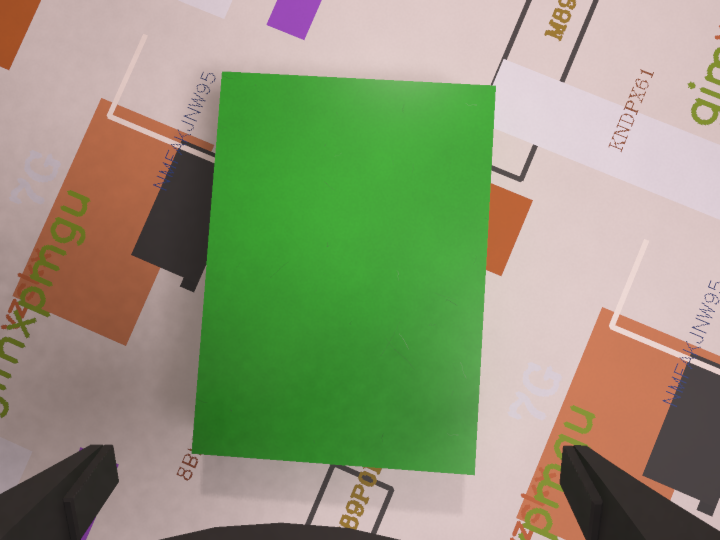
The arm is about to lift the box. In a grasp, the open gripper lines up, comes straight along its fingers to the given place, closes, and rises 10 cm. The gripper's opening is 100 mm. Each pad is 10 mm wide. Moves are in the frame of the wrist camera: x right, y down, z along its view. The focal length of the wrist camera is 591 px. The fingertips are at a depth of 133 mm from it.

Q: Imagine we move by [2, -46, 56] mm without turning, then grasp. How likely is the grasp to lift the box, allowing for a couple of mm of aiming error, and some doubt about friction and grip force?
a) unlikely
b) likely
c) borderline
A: b

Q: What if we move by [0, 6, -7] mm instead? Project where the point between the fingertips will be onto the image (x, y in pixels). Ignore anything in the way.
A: [333, 500]

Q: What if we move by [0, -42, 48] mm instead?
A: [342, 275]
